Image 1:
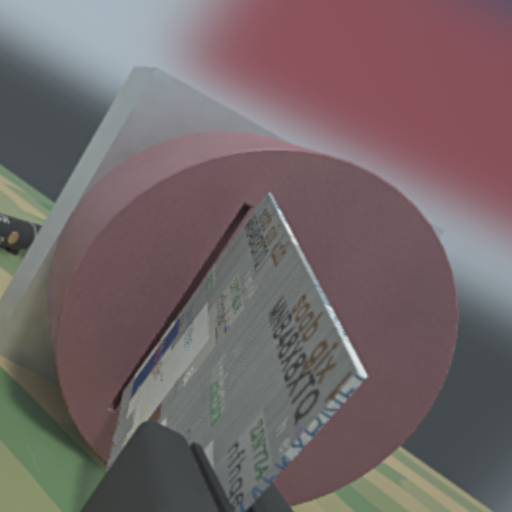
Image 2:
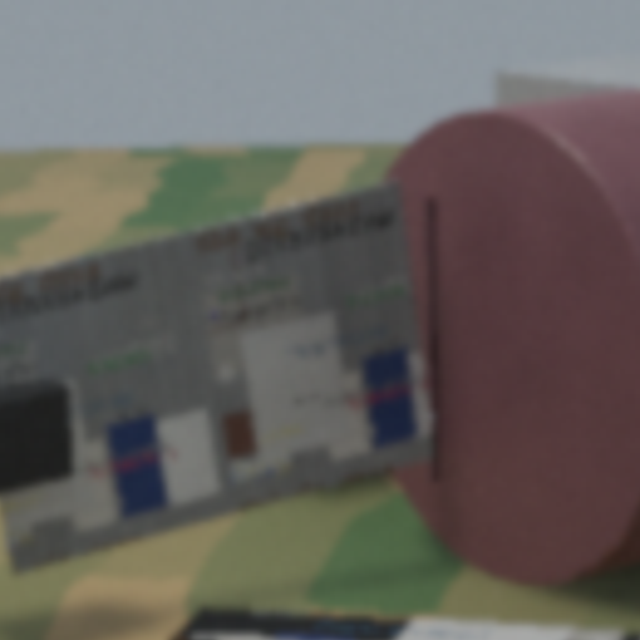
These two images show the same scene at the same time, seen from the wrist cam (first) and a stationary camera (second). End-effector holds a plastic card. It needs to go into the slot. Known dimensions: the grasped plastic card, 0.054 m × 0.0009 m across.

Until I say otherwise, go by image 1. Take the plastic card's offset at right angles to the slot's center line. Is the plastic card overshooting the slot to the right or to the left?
right
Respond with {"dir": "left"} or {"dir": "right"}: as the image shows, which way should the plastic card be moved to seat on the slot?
{"dir": "left"}
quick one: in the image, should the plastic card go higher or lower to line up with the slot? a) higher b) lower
b
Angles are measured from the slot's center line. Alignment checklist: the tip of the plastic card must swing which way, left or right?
left
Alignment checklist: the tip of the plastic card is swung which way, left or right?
right
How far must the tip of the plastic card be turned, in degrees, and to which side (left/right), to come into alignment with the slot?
14 degrees, left
